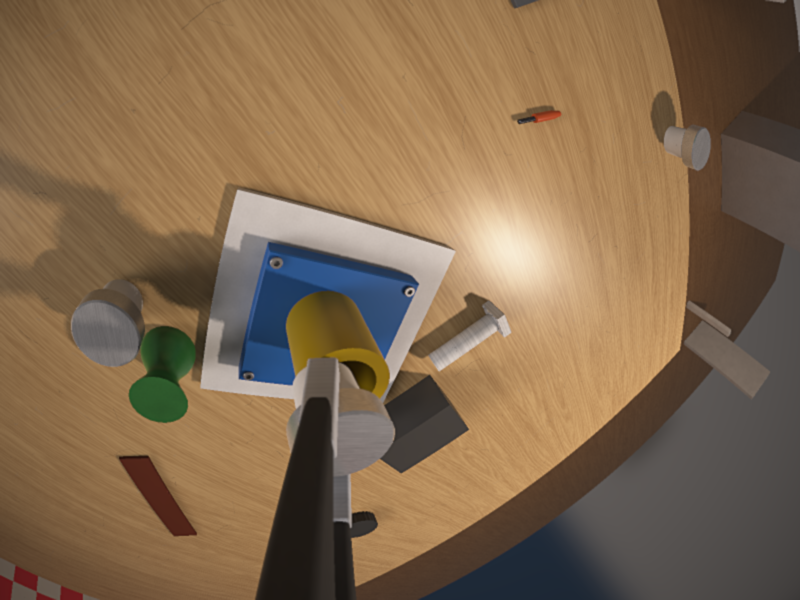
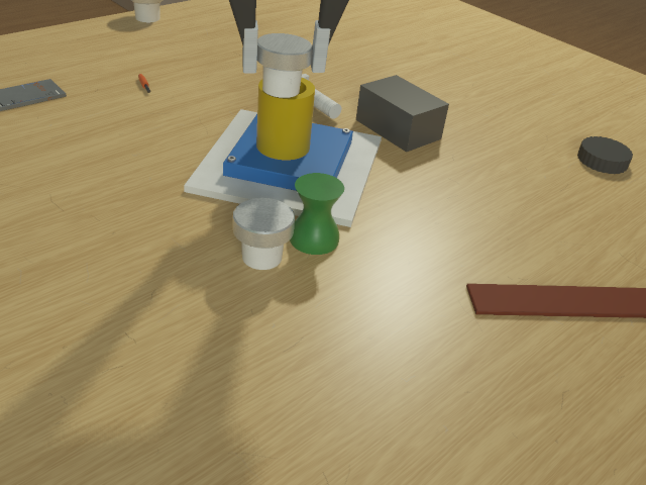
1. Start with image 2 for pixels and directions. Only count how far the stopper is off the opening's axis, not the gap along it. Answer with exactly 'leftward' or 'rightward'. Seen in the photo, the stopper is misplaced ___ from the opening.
leftward
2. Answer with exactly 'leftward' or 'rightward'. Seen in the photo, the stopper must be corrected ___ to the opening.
rightward
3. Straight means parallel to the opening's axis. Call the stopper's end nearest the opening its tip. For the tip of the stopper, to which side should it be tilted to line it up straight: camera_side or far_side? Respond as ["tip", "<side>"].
["tip", "far_side"]
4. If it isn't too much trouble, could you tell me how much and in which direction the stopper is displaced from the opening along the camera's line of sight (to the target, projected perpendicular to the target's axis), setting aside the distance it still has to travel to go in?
12 mm toward the camera
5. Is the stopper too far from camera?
No
